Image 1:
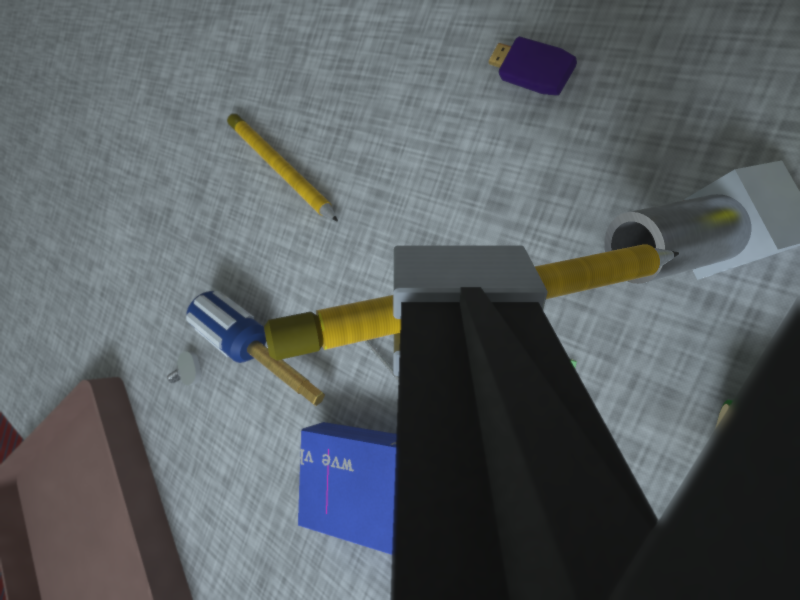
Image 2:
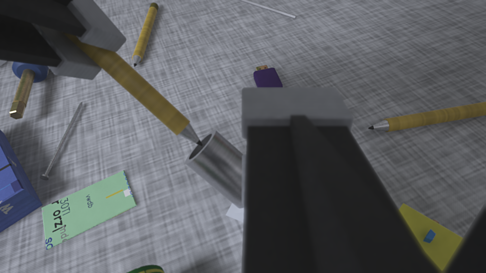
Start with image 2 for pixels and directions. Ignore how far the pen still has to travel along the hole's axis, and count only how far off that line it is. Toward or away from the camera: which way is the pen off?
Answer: Toward the camera
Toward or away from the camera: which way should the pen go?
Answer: Away from the camera
